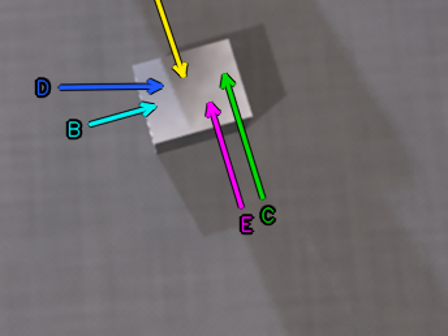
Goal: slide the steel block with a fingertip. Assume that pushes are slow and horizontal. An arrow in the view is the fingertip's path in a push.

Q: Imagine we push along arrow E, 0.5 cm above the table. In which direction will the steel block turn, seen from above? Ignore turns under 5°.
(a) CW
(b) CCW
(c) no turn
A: b
